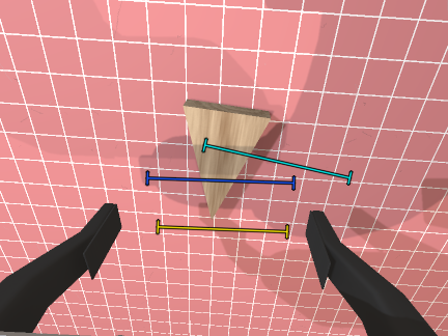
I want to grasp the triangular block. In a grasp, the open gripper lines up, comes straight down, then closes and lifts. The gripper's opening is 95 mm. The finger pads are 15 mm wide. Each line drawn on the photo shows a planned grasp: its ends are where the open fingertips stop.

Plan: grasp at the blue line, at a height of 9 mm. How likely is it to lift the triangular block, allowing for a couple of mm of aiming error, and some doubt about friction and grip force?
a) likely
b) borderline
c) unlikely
a
